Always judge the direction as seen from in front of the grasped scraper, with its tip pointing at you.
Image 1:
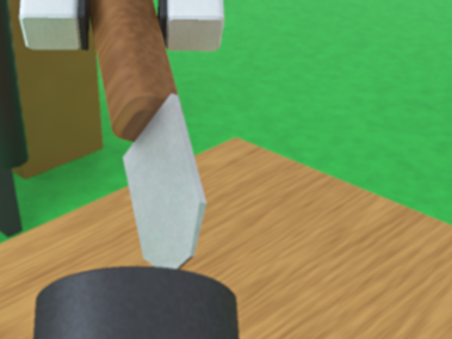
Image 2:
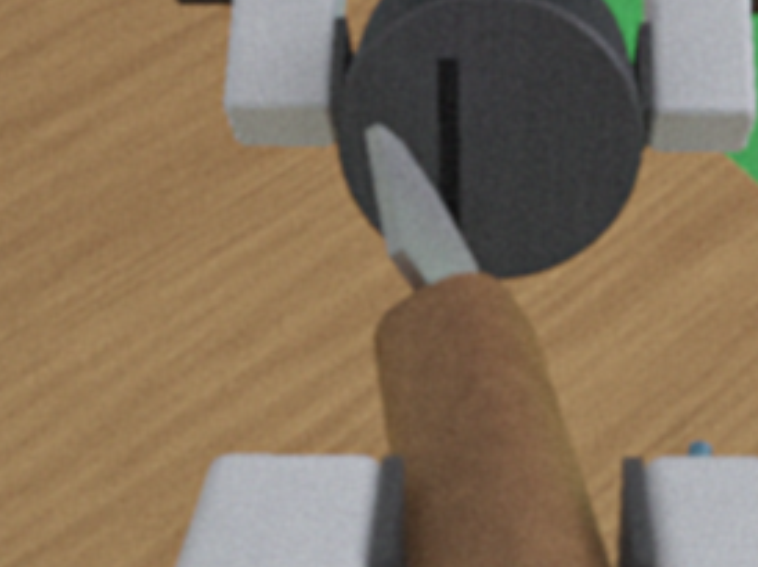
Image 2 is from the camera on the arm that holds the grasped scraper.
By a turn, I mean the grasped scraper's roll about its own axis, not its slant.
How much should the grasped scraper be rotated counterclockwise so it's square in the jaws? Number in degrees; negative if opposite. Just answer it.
29
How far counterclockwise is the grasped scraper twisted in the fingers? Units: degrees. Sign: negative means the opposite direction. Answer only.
-29
